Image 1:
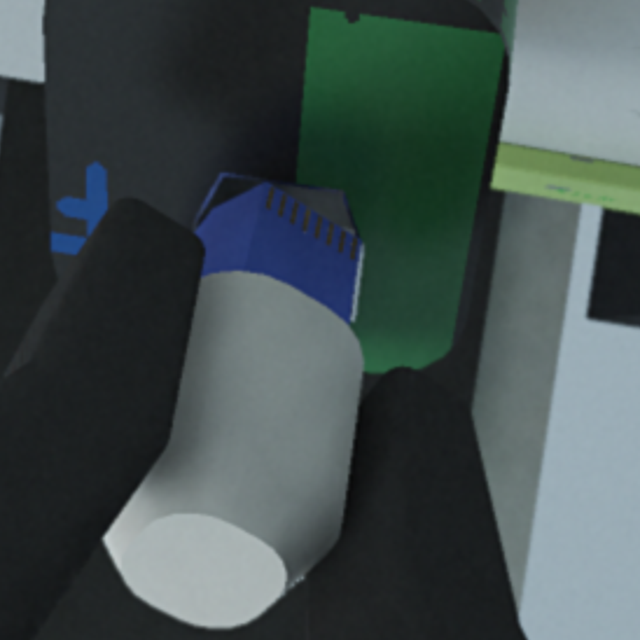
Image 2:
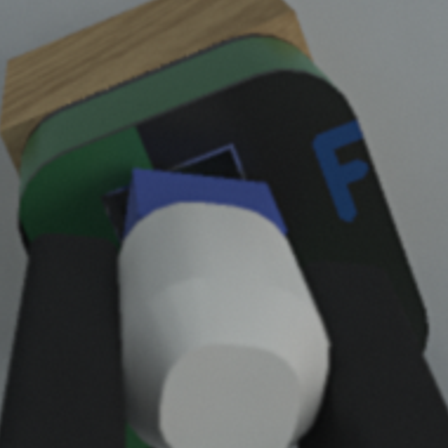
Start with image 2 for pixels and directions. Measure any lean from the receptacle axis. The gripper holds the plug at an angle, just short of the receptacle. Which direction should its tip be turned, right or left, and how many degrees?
Left, 2 degrees
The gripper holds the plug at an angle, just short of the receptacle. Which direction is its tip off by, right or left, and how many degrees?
Right, 2 degrees
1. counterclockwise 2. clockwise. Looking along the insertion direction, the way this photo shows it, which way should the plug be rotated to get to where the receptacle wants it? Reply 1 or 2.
1
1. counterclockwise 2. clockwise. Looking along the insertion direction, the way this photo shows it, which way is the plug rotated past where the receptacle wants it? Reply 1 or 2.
2
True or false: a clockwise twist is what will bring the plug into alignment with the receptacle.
False
